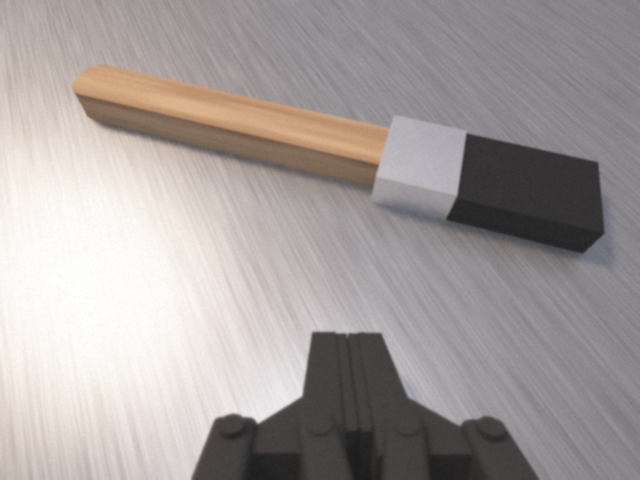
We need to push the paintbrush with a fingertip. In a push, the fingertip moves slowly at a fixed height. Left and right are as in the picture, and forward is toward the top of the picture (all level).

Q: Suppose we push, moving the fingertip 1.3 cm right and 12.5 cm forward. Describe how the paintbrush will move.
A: It slides, and turns counterclockwise by about 35° (seen from above).

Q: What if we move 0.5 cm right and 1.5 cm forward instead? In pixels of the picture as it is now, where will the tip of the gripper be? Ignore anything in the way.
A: (360, 306)
